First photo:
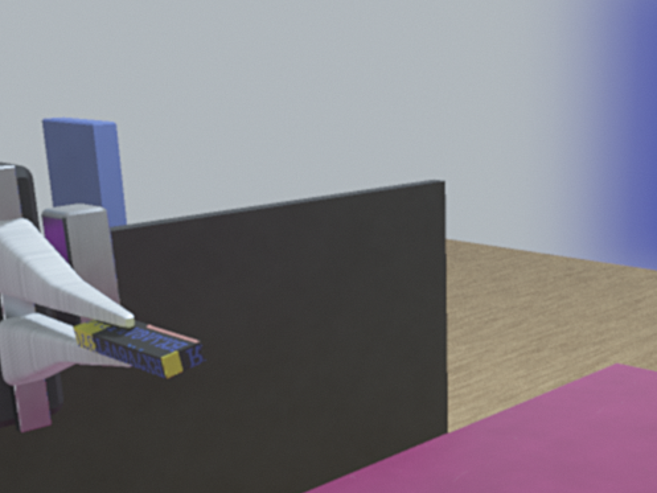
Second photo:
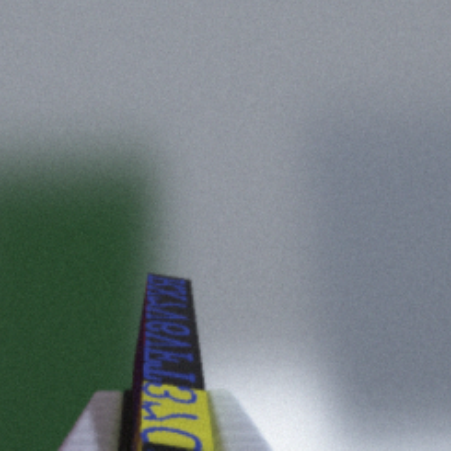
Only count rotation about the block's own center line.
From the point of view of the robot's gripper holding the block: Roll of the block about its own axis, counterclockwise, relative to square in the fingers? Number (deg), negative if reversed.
-10

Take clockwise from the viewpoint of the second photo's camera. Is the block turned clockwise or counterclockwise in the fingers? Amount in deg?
clockwise, 10°

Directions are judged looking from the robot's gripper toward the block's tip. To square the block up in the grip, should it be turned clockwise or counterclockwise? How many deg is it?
counterclockwise, 10°
